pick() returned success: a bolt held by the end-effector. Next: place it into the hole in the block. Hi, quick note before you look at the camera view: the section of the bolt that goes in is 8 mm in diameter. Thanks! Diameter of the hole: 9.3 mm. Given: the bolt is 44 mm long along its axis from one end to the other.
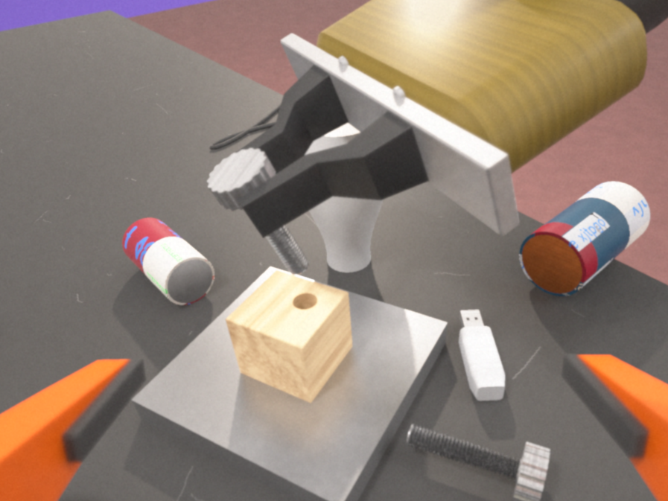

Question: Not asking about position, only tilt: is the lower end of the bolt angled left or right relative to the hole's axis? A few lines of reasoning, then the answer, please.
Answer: Lower end at (299, 267)
30 mm back along its center line: (259, 205)
If it were straight, that would be at (288, 191)
The difference has a component of 30.3 px left
At about 3.21 px/mm, that's 30.3 / 3.21 = 9.4 mm
Its tail end leans asin(9.4 / 30) = 18° that way, so its lower end points right
Answer: Right

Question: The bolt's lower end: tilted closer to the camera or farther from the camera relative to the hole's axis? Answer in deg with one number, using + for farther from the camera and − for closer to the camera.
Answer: +6

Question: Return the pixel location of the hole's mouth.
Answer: (305, 301)

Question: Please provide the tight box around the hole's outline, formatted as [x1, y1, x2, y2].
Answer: [292, 293, 317, 309]

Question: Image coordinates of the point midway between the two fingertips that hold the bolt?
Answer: (237, 201)

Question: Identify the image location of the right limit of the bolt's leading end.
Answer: (309, 263)

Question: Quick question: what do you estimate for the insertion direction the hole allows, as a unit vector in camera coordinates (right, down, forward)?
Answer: [0.06, 0.77, 0.64]

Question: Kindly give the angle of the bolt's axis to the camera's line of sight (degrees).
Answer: 49

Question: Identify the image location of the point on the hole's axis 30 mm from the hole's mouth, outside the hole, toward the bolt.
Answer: (294, 233)

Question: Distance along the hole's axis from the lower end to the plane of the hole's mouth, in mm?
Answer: 14.6 mm

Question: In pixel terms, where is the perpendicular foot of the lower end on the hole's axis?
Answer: (300, 269)

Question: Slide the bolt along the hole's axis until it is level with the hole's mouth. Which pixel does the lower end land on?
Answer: (303, 298)

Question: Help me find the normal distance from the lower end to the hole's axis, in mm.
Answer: 1.7
